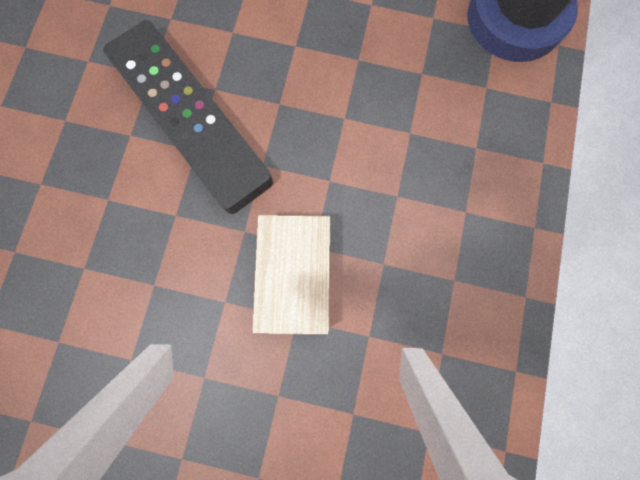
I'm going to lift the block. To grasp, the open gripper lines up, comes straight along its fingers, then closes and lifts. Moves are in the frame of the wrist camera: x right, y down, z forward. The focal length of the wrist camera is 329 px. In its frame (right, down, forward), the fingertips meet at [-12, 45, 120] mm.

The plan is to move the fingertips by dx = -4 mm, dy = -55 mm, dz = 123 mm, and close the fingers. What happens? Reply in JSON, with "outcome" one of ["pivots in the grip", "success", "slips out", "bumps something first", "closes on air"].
{"outcome": "success"}

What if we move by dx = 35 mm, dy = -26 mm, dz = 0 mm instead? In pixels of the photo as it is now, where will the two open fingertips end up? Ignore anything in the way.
[270, 291] and [497, 294]

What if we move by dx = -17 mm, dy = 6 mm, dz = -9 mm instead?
[110, 389] and [356, 392]
